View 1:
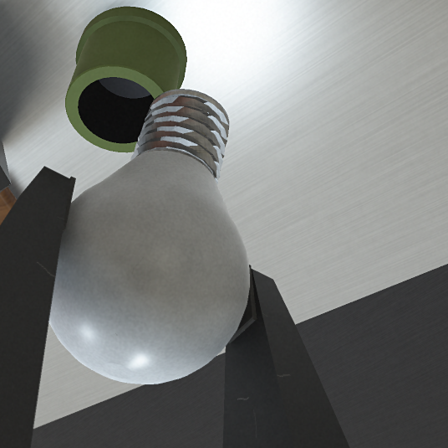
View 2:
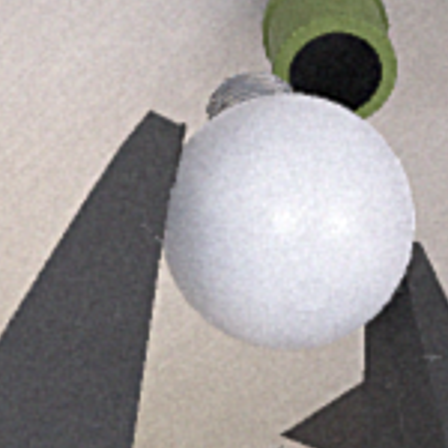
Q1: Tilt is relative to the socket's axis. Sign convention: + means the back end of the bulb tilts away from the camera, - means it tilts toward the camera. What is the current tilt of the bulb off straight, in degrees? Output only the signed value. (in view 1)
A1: +8
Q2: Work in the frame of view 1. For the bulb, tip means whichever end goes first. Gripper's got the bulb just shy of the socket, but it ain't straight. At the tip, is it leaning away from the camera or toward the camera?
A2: Toward
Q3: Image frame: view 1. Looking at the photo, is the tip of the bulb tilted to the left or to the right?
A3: To the right.
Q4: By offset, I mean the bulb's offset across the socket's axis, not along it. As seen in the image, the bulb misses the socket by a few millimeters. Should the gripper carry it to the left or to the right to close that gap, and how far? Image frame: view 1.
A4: To the left, 22.3 mm
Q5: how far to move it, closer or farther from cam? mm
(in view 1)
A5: farther, 10.1 mm
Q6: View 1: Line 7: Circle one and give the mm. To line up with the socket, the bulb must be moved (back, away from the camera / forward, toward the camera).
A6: Back, away from the camera, 10.1 mm
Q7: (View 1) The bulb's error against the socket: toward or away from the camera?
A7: Toward
